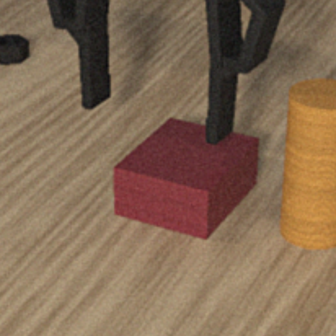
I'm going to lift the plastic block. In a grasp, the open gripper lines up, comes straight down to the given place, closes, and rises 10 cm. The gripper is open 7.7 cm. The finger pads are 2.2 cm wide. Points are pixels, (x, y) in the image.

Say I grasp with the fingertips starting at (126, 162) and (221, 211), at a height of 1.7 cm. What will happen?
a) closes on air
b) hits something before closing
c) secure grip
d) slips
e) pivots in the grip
c
